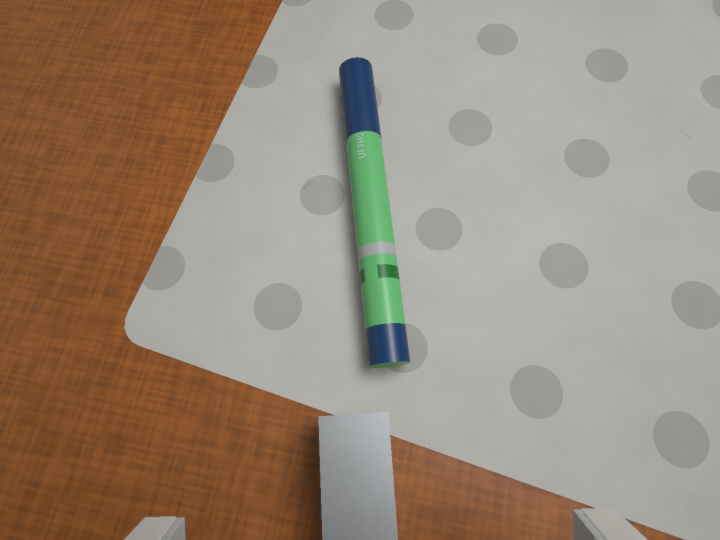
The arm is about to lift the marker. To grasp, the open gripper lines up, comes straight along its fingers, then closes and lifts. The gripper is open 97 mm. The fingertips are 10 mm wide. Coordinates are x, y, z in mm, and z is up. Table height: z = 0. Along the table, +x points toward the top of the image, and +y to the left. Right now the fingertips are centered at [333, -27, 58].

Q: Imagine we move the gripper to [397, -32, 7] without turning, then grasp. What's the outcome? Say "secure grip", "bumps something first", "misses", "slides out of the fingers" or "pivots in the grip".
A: secure grip

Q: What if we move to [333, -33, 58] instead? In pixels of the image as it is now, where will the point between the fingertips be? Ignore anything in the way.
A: [401, 532]
